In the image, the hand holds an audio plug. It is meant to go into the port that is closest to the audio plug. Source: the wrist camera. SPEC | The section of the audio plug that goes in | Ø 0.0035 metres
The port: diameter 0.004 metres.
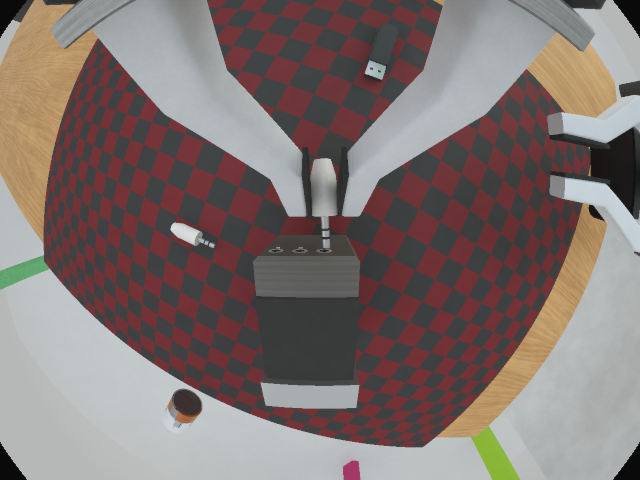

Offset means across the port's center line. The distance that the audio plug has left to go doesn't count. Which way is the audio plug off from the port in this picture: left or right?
right
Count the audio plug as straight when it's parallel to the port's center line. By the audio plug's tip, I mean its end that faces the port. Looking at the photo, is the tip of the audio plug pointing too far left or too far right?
It's pointing too far right.
